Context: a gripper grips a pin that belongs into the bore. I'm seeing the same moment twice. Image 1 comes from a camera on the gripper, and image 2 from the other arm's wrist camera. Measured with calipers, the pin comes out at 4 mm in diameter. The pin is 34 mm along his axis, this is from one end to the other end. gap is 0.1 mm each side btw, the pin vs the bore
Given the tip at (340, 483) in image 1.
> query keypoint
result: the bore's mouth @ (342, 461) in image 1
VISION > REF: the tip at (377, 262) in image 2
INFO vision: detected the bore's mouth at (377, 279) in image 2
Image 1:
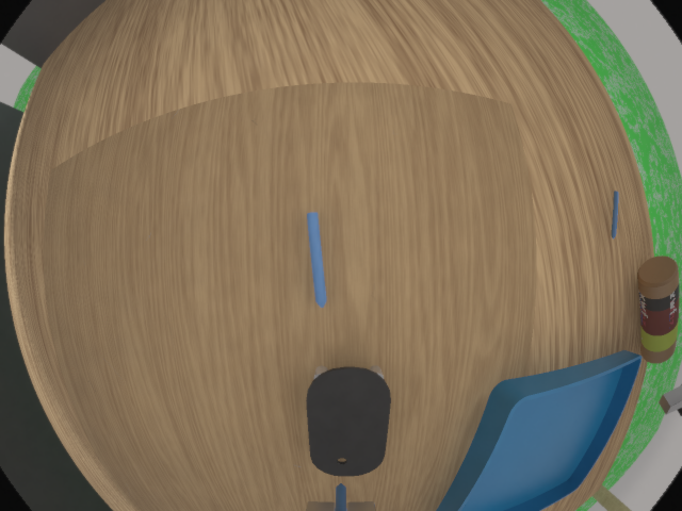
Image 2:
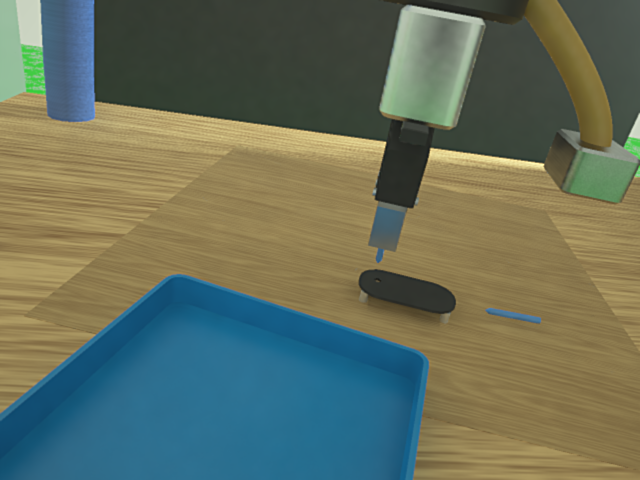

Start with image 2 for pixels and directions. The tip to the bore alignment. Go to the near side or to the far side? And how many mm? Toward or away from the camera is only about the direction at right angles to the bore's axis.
near side, 0.4 mm
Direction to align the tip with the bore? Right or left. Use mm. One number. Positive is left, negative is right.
-2.6
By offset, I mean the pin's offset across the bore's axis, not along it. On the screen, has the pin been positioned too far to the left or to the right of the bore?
It has been positioned too far to the left.
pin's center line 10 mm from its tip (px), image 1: (340, 502)
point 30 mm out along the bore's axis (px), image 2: (388, 237)
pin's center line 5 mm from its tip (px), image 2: (379, 255)
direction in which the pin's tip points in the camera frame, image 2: [-0.16, 0.88, 0.44]
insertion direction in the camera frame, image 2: [-0.16, 0.88, 0.44]
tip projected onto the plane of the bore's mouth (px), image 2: (373, 278)
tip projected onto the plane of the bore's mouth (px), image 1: (340, 465)
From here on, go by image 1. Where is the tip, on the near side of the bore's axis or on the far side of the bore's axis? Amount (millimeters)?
far side, 2.6 mm
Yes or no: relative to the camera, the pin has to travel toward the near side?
Yes
